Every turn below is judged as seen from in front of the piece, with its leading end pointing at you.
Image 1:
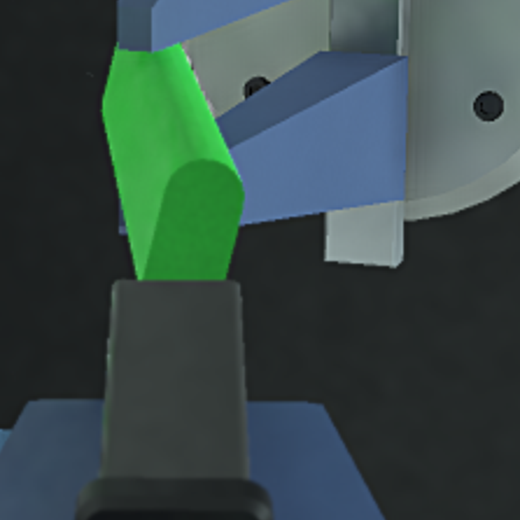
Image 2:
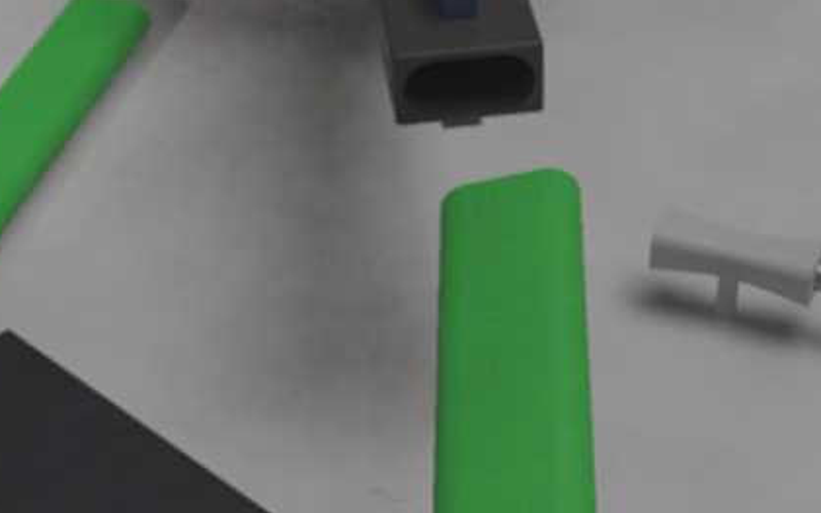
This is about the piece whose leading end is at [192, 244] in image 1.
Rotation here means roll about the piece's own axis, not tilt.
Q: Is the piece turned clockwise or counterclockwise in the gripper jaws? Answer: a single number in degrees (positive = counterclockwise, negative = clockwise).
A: -14

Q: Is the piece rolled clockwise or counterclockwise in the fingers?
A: clockwise
